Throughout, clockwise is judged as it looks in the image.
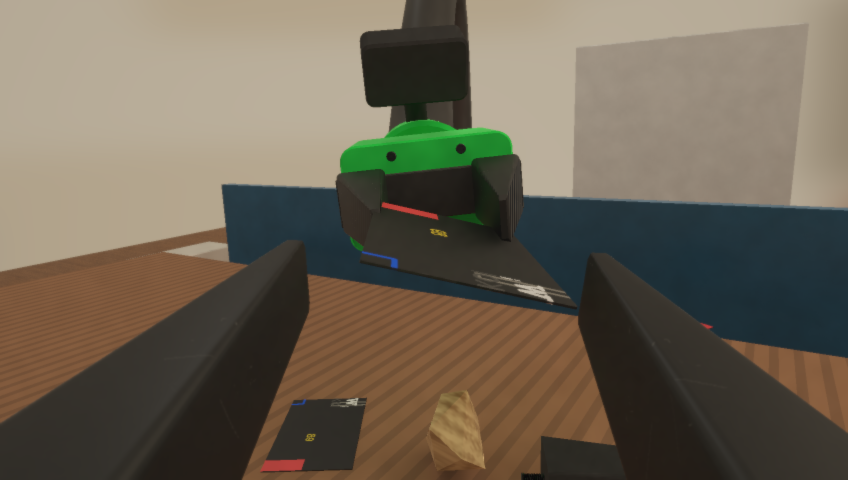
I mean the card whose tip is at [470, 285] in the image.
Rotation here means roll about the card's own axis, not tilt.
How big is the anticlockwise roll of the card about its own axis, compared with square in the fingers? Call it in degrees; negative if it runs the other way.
-19

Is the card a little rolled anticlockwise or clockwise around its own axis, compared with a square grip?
Clockwise
